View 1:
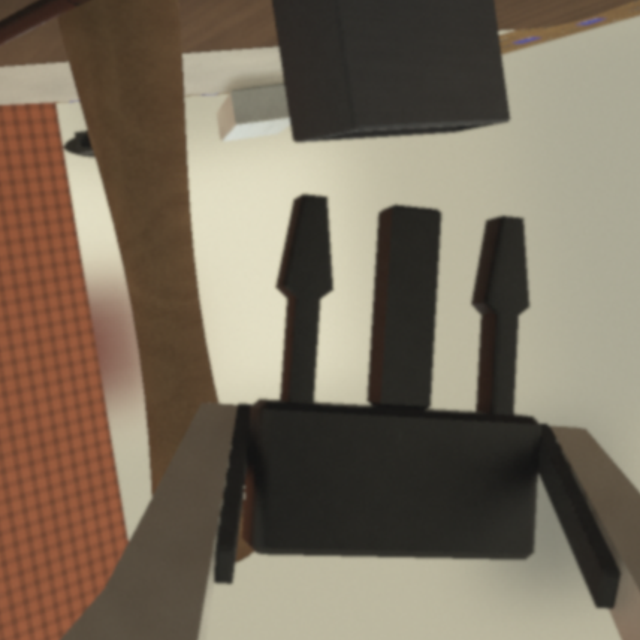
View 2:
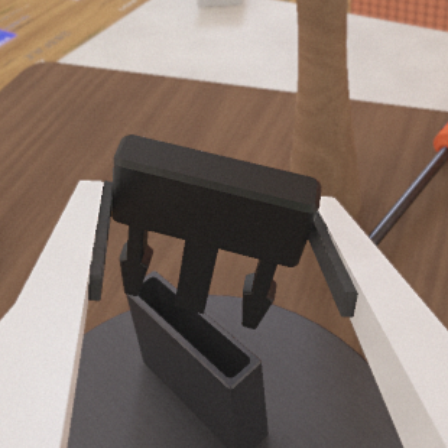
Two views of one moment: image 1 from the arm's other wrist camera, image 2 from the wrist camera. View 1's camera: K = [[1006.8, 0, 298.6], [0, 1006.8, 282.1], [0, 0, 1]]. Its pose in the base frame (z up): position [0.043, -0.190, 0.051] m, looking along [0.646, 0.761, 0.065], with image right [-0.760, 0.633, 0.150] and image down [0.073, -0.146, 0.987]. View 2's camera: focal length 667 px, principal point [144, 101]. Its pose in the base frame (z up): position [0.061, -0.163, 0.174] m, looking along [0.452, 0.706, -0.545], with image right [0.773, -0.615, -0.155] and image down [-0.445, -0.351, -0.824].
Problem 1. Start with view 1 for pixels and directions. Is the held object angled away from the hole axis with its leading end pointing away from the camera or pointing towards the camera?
Away
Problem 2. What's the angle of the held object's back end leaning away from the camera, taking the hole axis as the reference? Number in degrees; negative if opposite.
-10
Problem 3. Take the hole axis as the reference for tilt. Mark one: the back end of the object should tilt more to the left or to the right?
right
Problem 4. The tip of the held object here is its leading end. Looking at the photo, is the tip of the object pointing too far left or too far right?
It's pointing too far right.
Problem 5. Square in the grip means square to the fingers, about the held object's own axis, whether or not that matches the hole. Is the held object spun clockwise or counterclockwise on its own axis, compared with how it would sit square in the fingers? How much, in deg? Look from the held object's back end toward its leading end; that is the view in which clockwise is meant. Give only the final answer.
13° clockwise
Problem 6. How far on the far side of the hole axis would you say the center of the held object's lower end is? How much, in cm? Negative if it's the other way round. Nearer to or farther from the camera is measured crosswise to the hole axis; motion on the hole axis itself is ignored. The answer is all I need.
-0.20
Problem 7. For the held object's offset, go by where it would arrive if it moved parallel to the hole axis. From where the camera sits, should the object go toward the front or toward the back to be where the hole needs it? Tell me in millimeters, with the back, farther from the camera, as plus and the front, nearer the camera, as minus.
+2.0 mm
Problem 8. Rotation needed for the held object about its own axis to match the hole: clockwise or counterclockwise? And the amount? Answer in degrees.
36° clockwise
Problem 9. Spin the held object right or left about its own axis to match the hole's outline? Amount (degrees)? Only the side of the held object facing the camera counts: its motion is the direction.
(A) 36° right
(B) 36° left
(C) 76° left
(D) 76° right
A
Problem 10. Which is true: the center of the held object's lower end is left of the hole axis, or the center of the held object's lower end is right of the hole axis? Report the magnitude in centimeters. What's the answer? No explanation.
0.16 cm left
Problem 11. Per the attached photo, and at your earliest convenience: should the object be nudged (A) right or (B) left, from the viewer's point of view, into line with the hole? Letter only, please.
A
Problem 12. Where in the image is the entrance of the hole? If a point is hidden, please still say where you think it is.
[411, 131]
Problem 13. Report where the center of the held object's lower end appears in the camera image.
[409, 208]
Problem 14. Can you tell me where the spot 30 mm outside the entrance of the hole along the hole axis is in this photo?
[442, 352]
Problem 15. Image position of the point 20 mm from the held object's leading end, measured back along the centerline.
[400, 360]
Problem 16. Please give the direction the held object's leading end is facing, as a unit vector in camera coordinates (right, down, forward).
[0.07, -0.99, 0.08]
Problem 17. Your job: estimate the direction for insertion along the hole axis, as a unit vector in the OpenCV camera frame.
[-0.15, -0.99, -0.06]
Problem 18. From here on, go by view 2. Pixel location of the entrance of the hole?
[188, 323]
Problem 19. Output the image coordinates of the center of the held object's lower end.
[191, 300]
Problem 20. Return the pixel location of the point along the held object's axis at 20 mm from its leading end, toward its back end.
[201, 248]
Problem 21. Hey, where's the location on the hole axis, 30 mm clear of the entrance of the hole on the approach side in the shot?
[171, 232]
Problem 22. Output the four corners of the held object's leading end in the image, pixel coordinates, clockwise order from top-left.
[130, 272], [260, 307], [256, 330], [123, 293]
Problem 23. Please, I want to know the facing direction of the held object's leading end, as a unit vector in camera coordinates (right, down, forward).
[-0.06, 0.74, 0.67]
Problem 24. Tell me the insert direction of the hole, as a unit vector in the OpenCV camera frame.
[0.16, 0.82, 0.54]
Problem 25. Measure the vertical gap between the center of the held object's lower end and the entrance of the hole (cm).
1.01
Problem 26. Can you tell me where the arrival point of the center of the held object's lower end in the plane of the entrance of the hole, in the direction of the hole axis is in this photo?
[196, 328]
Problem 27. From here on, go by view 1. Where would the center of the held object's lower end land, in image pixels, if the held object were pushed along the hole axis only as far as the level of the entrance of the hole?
[398, 132]
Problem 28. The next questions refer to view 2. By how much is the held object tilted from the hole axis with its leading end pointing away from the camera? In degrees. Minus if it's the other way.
+10
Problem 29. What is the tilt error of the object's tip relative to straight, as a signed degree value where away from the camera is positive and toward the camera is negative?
+10°
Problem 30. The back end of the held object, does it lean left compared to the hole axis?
No
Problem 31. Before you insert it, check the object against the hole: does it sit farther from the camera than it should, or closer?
Closer
